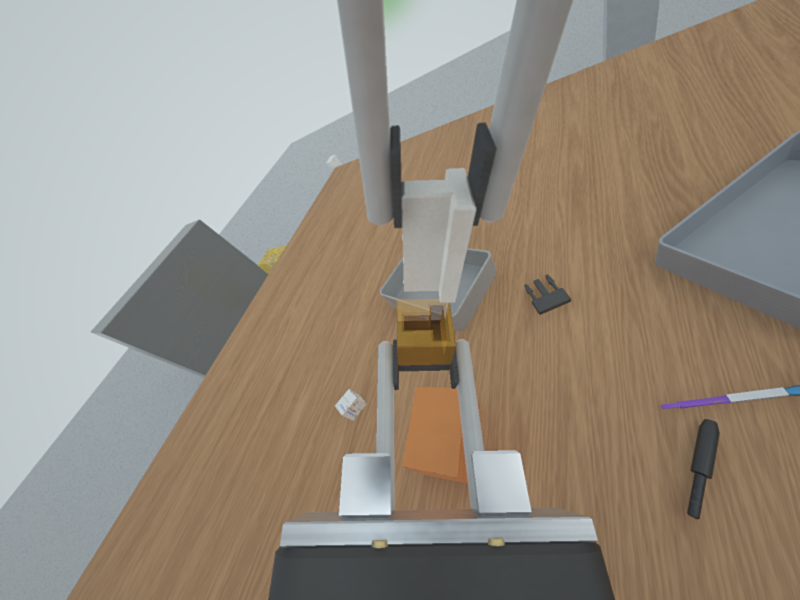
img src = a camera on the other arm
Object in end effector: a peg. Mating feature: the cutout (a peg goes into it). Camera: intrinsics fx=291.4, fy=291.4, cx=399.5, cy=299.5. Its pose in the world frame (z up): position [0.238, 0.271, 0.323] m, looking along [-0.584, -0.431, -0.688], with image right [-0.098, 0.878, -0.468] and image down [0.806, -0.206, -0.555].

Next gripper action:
It's lined up and straight, so push it straight in.
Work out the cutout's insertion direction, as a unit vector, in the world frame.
[-0.01, -0.45, -0.89]
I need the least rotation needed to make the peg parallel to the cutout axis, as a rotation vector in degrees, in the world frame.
[0, 0, 0]
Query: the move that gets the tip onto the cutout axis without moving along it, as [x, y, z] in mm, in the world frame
[0.0, 0.0, 0.0]
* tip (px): [427, 284]
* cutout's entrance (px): [424, 321]
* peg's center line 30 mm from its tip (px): [434, 208]
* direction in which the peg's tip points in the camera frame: [0.02, 0.58, 0.81]
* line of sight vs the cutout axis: 32°
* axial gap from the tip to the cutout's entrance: 23.0 mm
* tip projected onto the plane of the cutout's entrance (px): [424, 321]
